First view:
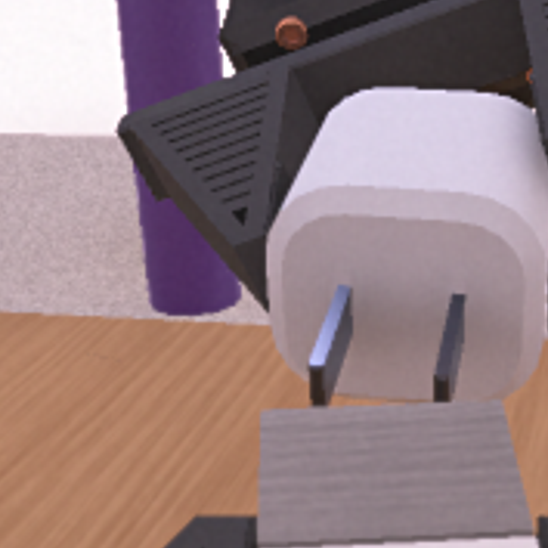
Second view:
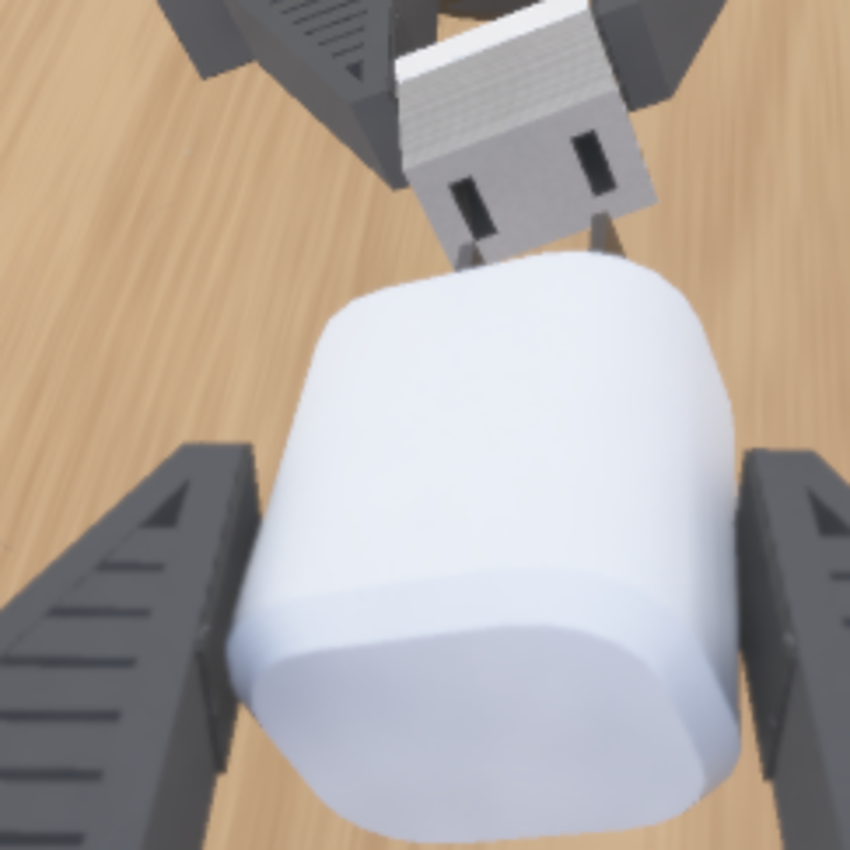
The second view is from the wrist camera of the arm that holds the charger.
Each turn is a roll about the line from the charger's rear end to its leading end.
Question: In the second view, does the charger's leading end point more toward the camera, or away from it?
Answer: Away

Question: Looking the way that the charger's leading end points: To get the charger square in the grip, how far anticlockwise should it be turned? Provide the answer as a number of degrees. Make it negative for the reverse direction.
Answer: -21

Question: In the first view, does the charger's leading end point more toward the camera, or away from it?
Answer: Toward

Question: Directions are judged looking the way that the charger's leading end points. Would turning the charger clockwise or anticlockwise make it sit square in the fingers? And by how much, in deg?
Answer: Clockwise, 21 deg

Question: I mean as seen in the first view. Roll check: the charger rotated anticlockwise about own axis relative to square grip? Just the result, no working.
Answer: No

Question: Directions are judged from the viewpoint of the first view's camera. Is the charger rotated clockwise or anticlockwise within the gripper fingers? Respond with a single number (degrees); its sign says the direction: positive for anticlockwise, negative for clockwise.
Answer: -21
